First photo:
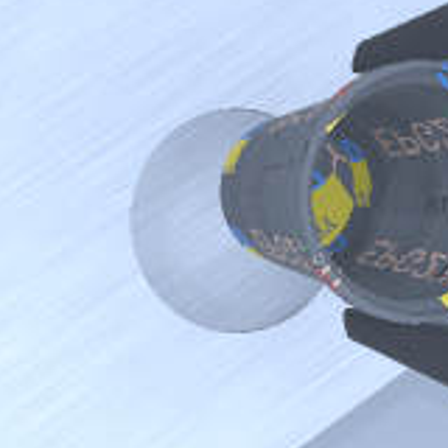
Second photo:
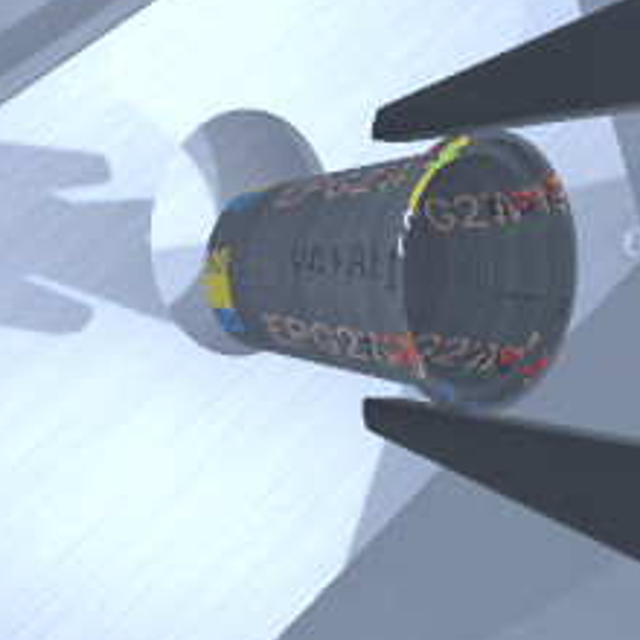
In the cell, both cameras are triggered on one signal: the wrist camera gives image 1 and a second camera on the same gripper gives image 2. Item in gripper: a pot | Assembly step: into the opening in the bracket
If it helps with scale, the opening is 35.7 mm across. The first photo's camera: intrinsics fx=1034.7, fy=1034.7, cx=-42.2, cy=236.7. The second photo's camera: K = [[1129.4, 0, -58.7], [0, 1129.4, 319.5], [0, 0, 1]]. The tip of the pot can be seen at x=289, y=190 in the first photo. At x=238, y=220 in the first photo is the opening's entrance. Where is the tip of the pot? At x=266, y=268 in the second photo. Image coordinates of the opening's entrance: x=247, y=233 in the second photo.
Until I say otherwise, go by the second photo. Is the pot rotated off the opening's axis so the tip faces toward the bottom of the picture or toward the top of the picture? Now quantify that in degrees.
down, 2°
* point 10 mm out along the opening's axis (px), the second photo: x=300, y=235
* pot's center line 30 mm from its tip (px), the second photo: x=461, y=271
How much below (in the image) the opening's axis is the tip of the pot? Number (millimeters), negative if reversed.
4.7
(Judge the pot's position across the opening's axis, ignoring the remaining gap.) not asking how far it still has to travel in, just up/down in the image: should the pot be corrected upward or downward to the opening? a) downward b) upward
b
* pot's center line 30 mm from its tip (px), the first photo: x=405, y=192
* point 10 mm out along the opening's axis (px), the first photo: x=266, y=220
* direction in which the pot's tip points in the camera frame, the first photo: [-0.15, -0.05, 0.99]
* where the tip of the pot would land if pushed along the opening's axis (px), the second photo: x=222, y=265
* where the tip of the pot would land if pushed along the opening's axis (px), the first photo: x=264, y=192
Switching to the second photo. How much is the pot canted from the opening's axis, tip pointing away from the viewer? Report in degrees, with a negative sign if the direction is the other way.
0
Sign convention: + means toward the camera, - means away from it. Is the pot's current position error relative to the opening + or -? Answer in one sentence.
The error is +.
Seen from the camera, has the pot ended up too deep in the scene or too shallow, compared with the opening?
Too shallow
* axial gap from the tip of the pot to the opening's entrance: 8.4 mm
